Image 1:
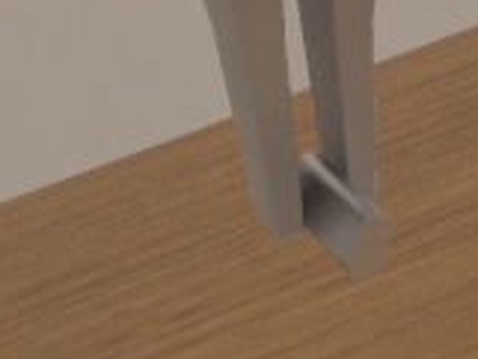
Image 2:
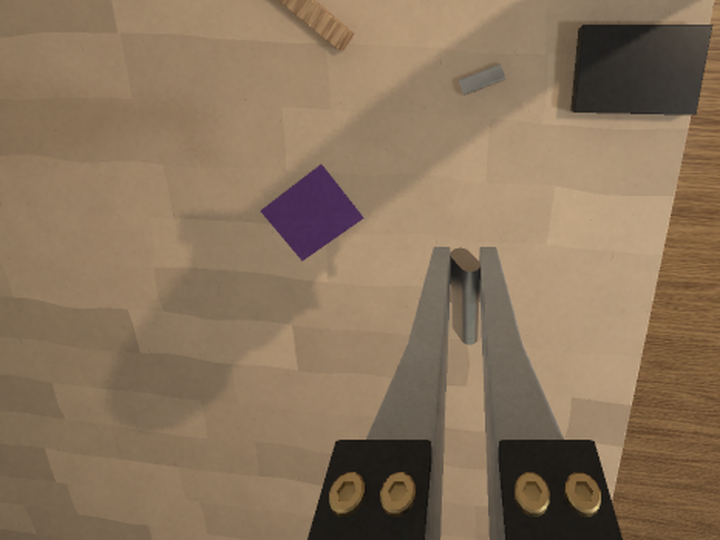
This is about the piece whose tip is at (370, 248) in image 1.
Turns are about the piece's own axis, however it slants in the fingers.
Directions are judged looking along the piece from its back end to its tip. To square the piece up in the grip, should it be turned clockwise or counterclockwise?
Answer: clockwise

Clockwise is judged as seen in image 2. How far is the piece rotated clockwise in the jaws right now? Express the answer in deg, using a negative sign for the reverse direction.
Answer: -31

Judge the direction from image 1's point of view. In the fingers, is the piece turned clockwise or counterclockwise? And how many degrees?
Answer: clockwise, 31 deg
